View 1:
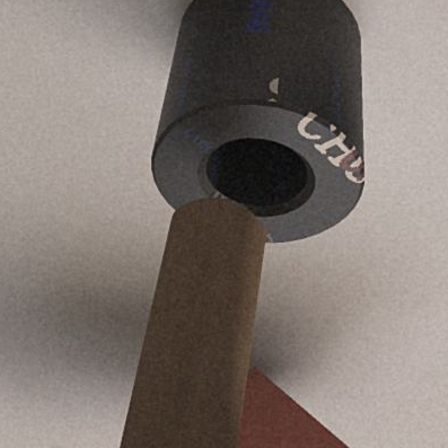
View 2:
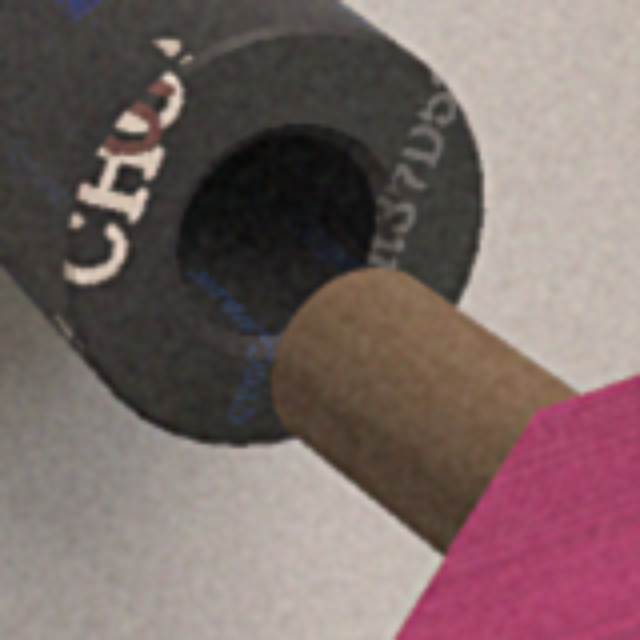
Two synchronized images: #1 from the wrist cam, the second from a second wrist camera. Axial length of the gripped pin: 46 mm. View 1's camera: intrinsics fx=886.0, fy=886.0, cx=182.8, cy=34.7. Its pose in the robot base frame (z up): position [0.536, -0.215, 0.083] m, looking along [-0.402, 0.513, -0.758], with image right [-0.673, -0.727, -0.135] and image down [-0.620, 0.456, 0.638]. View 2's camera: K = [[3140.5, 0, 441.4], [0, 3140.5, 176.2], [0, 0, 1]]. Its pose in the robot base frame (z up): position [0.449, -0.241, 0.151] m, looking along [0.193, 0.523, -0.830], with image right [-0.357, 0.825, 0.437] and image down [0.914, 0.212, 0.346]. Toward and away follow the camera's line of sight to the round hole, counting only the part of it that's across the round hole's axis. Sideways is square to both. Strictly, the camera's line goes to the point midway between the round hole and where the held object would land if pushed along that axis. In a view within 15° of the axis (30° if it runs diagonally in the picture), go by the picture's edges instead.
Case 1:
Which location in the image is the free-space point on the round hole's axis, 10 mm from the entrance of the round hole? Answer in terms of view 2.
[370, 321]

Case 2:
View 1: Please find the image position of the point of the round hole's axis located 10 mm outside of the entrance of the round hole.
[248, 259]

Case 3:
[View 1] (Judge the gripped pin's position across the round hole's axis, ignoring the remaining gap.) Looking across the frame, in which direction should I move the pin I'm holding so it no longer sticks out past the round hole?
To the right.

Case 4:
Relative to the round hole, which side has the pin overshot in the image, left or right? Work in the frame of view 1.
Left

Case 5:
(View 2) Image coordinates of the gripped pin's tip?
[346, 352]

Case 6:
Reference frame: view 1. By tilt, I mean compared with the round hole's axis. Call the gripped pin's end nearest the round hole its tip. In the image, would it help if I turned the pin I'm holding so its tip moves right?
No

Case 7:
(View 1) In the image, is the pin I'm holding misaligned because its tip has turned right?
Yes

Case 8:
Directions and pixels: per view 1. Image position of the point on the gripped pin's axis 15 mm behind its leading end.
[193, 365]

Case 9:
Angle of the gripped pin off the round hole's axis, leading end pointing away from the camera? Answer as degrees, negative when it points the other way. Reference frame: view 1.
-5

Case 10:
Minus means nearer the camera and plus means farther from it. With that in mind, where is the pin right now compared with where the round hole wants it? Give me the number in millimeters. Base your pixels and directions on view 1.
-0.8 mm

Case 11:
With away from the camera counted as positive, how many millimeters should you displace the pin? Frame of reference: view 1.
0.8 mm

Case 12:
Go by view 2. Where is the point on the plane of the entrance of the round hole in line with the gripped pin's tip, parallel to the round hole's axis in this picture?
[293, 301]

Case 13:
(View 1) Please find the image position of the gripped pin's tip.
[220, 219]

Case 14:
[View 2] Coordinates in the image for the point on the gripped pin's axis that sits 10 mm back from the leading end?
[459, 436]

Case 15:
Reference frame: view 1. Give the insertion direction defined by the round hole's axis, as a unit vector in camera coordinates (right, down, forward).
[0.14, -0.64, 0.76]

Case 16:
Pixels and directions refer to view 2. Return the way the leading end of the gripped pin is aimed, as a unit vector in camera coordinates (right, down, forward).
[-0.53, -0.33, 0.78]

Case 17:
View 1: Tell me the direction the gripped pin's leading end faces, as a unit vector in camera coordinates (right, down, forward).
[0.18, -0.70, 0.69]

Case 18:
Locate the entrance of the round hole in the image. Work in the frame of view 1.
[255, 179]

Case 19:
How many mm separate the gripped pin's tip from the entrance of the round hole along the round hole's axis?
6.4 mm

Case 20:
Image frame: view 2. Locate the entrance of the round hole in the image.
[284, 242]

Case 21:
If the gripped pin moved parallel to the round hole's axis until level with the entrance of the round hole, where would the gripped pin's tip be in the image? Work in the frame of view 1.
[226, 170]
